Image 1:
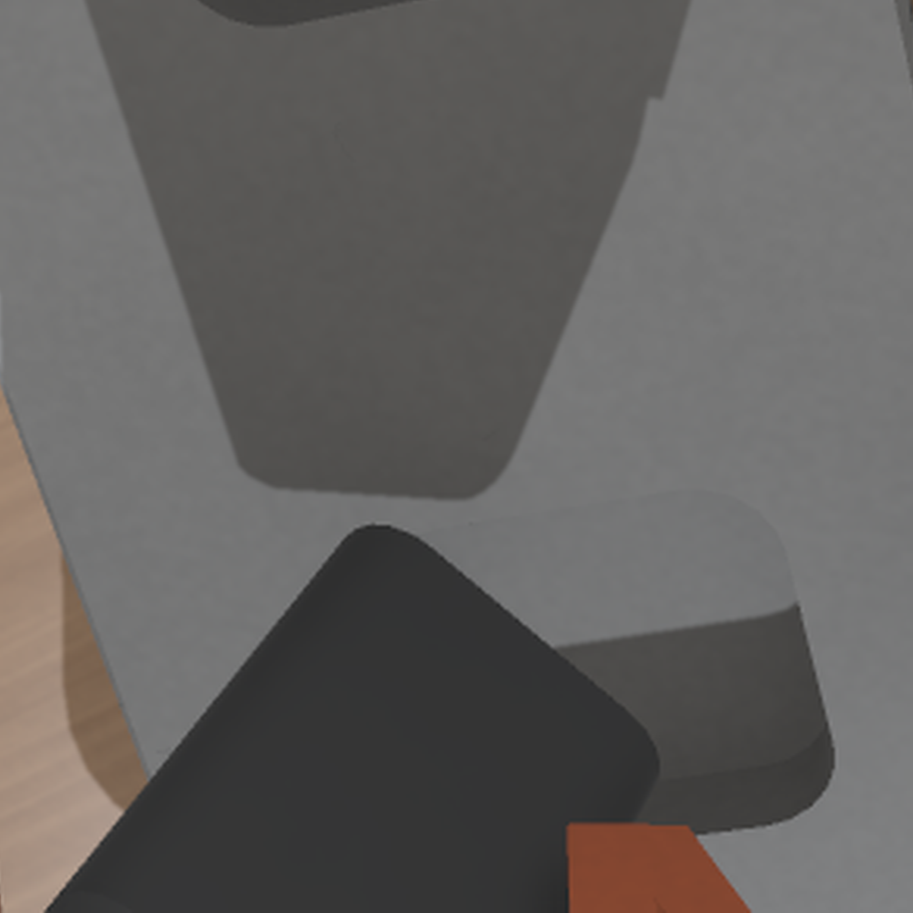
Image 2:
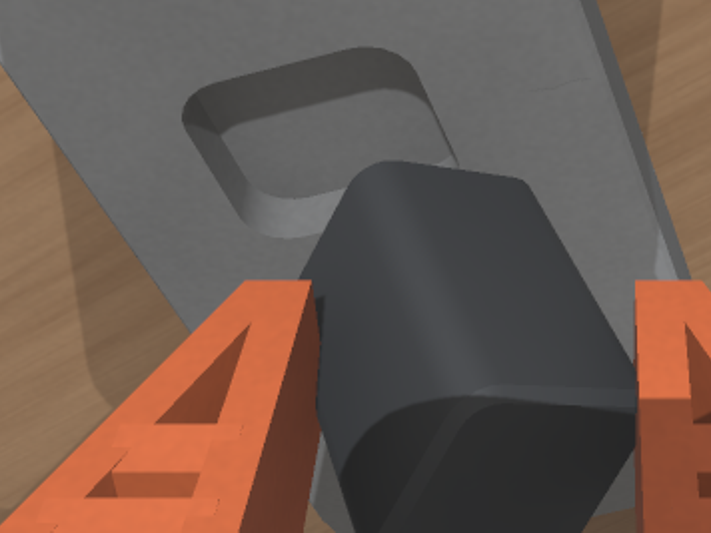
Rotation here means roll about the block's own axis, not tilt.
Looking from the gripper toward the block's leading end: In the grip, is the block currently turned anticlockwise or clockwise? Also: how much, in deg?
31 degrees clockwise
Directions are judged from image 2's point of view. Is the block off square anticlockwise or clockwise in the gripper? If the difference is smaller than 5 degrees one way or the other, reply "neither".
Clockwise
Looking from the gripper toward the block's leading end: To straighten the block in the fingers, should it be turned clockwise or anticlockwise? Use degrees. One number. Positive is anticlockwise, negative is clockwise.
+31
